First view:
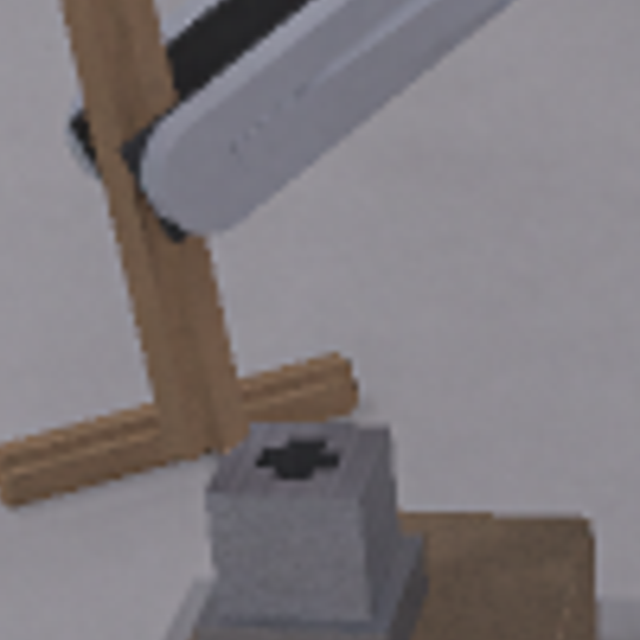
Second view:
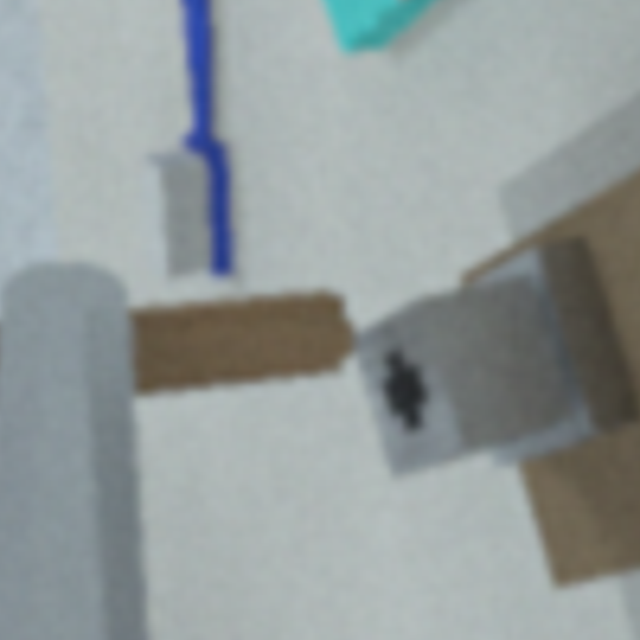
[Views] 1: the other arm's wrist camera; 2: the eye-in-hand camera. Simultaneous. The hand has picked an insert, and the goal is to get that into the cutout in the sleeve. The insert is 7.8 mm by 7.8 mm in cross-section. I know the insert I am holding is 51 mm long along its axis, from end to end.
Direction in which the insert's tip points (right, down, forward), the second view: [0.95, -0.09, 0.31]
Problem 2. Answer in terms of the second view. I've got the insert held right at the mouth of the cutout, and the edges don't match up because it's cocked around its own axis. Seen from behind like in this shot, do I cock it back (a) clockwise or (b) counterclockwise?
b
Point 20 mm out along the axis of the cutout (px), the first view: [280, 269]
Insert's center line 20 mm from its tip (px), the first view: [164, 250]
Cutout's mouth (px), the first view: [299, 458]
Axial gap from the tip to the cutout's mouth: 3.3 mm
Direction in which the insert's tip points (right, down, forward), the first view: [0.19, 0.89, 0.41]
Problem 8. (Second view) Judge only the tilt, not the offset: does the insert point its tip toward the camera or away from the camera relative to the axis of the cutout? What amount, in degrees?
0 degrees
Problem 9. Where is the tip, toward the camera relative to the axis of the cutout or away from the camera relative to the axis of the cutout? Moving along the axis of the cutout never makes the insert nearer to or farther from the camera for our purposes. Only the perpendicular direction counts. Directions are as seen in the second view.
Away
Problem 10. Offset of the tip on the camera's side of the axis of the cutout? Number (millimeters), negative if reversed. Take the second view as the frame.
-4.3
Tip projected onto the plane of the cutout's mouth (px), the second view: [365, 323]
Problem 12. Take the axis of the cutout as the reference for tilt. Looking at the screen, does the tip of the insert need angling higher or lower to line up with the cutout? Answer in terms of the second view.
Higher
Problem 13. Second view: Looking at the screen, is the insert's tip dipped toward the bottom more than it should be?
Yes
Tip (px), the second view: [337, 330]
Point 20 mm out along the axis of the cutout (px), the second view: [222, 438]
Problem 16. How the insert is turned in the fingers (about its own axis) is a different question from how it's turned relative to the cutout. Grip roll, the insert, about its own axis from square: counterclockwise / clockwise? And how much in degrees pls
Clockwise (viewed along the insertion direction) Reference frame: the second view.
Hard to tell from this view: probably between 7 degrees clockwise and 26 degrees counterclockwise. I'd look again from closer, or from another side.
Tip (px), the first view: [208, 442]
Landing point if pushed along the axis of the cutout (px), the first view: [211, 472]
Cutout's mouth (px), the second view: [404, 391]
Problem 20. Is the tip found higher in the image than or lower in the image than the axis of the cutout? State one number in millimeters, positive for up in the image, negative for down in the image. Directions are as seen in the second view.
7.4
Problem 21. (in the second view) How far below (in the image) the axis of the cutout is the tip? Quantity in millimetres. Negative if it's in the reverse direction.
-7.4
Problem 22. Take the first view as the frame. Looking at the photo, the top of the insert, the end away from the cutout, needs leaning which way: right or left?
right
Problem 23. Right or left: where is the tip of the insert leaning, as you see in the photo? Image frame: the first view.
right
